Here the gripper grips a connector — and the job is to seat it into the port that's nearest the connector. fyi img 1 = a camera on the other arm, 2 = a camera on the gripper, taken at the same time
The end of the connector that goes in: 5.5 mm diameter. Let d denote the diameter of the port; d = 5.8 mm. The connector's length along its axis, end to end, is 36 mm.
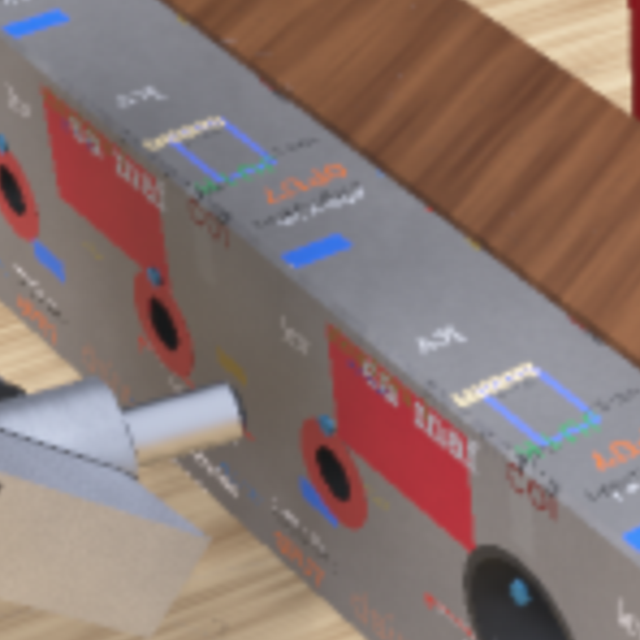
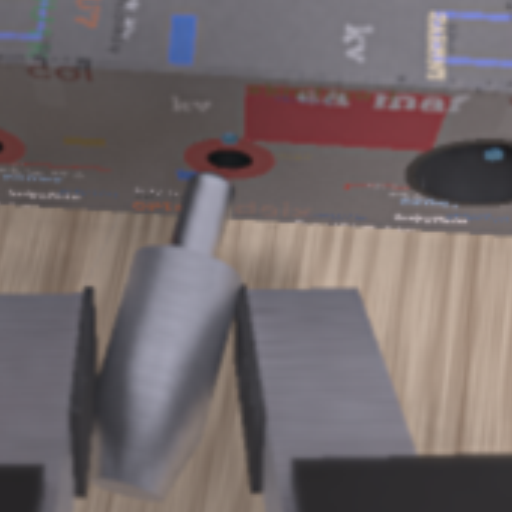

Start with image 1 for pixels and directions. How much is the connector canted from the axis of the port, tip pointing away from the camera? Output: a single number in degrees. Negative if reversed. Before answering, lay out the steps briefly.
If it were straight, the connector would be seen about 69° from end-on
It's seen about 77° from end-on
Its rear end leans 77 - 69 = 8° further from the camera, so its tip points nearer to the camera
Final answer: -8
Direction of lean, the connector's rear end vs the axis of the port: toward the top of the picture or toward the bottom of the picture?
Up
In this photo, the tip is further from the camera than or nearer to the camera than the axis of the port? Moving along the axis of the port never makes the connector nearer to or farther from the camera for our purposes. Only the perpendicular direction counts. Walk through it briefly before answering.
Image 1: tip at (239, 407), port at (333, 473)
Image 2: tip at (213, 180), port at (229, 159)
Let g be the gap along the axis, d the offset away from image 1's camera, and s the offset downward in image 1
s ≈ -8.9 mm
In image 1 it looks 5.0 mm out along the axis: 0.93 g + 0.37 d + 0.01 s = 5.0
In image 2 it looks -1.6 mm across the axis (right is positive): -0.75 d + 0.66 s = -1.6
Solving: g = 7.7 mm, d = -5.7 mm
Final answer: Nearer
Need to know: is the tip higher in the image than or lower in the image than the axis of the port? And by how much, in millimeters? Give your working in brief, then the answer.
Tip at (239, 407), port at (333, 473)
Gap along the axis ≈ 7.8 mm
Pushed straight in, it lands at (315, 375)
Its miss has a component of 97.5 px toward the top of the picture
Scale that way ≈ 10.97 px/mm
Offset = 97.5 / 10.97 = 8.9 mm
Final answer: 8.9 mm higher
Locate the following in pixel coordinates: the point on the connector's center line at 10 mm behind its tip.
(127, 439)
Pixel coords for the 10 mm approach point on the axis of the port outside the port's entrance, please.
(236, 516)
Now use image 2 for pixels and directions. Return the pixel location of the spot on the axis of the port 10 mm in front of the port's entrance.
(223, 235)
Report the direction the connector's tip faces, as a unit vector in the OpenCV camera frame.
[0.25, -0.92, 0.30]
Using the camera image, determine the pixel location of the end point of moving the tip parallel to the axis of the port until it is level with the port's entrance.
(218, 117)
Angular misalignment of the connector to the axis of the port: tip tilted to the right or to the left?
Right
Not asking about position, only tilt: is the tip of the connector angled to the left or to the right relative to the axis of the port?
Right
